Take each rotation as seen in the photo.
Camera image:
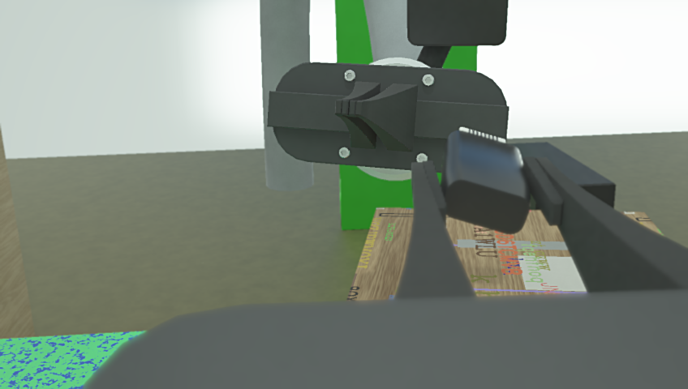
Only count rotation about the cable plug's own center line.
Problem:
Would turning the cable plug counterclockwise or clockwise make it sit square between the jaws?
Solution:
counterclockwise
